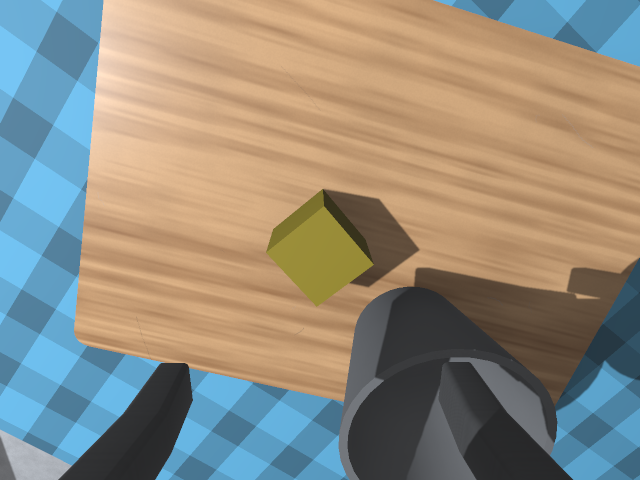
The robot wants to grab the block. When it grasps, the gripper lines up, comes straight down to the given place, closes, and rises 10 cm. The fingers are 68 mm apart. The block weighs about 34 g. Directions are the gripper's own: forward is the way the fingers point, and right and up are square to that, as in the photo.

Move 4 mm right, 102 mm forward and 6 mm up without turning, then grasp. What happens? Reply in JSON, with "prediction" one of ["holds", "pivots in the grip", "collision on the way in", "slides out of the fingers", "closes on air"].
{"prediction": "holds"}

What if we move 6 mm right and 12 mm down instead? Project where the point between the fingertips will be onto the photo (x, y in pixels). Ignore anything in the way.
(335, 417)

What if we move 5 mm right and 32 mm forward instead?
(330, 321)
